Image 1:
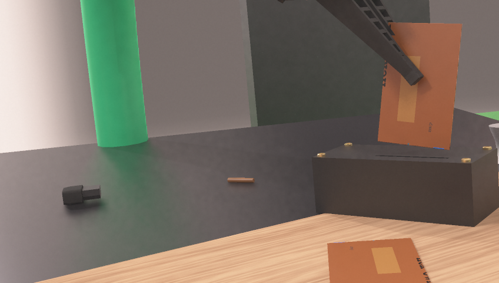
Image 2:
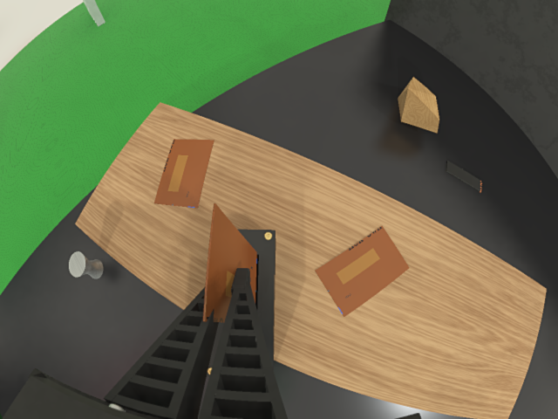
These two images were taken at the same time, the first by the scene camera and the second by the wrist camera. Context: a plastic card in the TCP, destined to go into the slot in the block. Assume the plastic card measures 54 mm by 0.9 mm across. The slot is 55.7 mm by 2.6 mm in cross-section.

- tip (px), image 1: (412, 145)
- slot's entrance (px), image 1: (410, 156)
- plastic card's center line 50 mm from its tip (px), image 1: (419, 74)
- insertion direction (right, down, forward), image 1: [0.09, 0.98, 0.16]
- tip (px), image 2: (255, 287)
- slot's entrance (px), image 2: (256, 289)
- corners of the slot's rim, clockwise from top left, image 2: (255, 254), (258, 254), (257, 324), (253, 324)
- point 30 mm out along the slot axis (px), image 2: (252, 288)
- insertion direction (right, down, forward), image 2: [0.00, 0.34, 0.94]
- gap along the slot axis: 8 mm
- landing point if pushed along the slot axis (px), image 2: (256, 287)
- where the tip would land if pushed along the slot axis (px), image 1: (413, 156)
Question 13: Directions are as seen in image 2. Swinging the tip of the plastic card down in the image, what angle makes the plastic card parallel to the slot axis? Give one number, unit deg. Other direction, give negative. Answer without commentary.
-6
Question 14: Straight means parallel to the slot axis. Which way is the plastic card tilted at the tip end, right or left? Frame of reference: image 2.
Right
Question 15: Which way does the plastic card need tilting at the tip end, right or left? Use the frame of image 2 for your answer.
Left
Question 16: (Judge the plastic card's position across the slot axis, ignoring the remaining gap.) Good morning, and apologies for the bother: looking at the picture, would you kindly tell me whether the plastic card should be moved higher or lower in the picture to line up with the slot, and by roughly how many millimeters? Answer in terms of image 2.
Lower, by 2 mm
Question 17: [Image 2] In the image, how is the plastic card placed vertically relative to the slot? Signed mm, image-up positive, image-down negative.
+2 mm
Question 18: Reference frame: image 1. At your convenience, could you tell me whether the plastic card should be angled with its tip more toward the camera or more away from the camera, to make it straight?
Away
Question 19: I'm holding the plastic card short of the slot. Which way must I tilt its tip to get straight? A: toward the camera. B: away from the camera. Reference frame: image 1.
B
